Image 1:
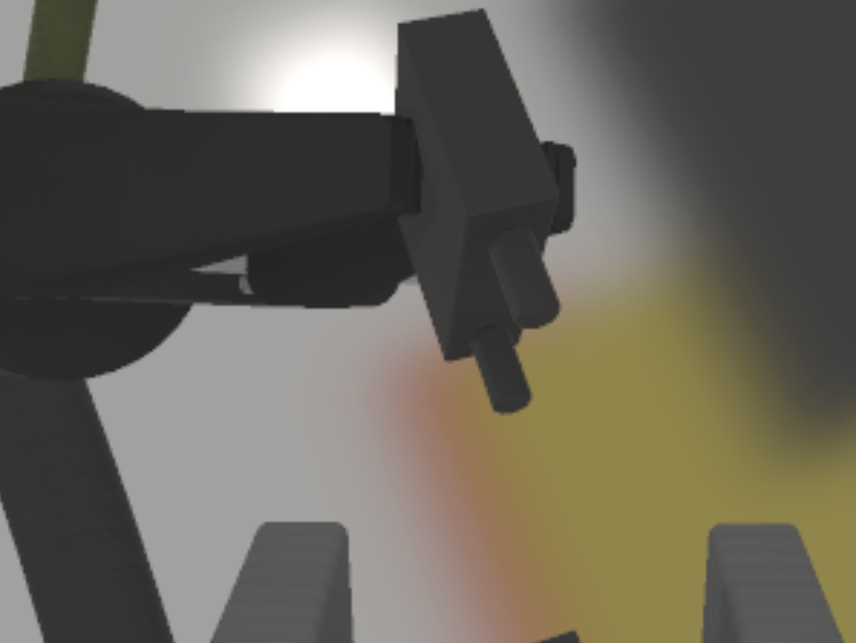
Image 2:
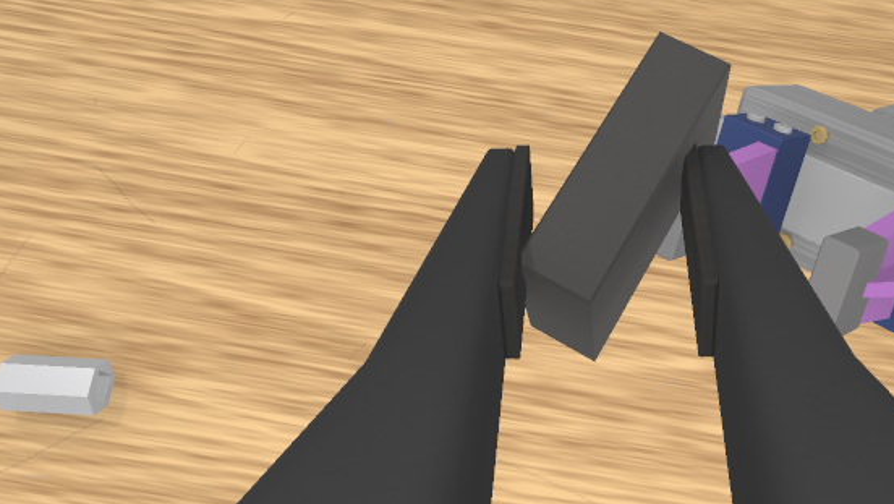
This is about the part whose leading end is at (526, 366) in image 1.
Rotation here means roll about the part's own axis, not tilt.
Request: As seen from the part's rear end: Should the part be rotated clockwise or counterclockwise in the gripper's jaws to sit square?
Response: Counterclockwise
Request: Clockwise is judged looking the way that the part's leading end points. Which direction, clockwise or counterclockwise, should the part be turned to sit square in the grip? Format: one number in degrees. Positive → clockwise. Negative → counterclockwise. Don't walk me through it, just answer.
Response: -30
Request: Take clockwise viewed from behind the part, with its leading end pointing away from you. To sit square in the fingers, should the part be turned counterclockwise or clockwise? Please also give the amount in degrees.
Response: 30° counterclockwise
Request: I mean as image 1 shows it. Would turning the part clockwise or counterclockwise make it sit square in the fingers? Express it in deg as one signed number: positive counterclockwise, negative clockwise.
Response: -30
